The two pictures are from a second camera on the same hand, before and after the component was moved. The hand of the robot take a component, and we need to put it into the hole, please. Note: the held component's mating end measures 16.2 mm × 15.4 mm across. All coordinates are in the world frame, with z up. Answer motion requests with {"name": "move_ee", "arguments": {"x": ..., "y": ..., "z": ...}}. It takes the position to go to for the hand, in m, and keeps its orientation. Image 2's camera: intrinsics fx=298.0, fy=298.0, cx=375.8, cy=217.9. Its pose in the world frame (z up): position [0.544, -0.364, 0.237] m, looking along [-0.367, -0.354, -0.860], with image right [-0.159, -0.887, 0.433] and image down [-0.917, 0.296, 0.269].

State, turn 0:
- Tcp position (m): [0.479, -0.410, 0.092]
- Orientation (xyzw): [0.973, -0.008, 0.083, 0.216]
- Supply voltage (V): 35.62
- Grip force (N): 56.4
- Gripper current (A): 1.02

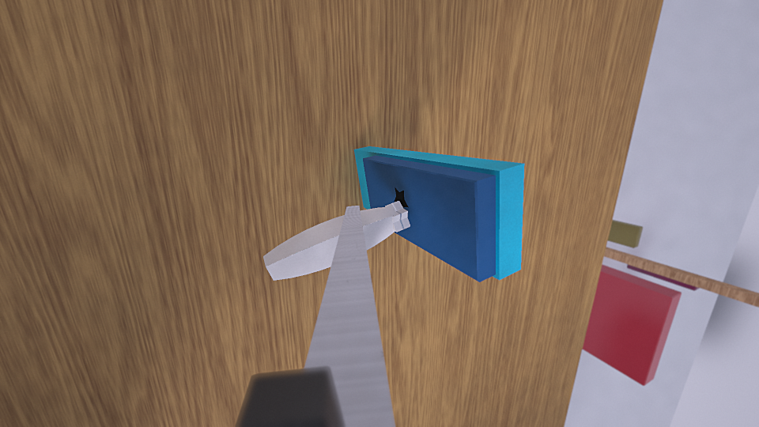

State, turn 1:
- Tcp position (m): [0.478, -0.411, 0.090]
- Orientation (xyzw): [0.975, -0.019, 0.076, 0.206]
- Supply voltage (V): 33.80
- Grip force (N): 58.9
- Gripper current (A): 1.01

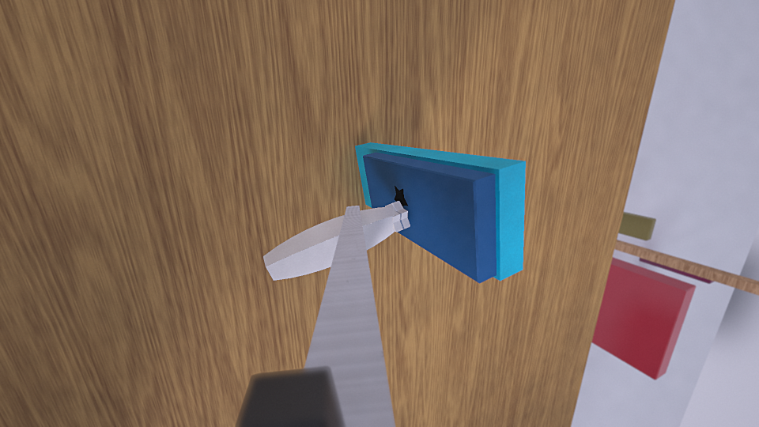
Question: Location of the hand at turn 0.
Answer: [0.479, -0.410, 0.092]
